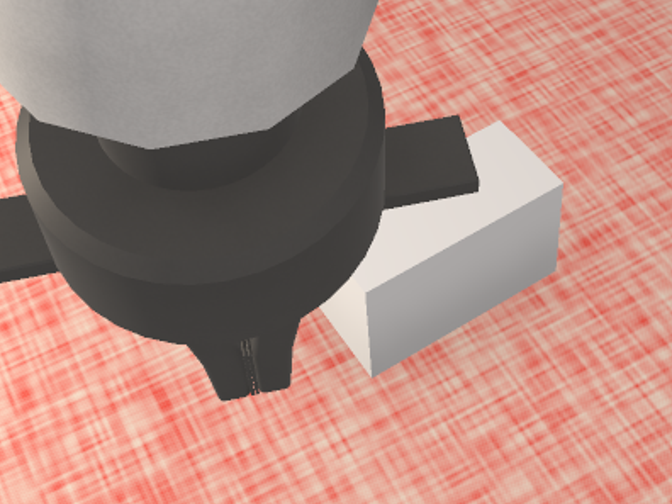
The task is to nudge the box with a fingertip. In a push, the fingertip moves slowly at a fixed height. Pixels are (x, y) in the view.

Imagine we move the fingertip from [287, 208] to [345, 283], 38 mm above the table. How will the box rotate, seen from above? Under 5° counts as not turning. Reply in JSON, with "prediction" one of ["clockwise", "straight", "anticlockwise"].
{"prediction": "anticlockwise"}
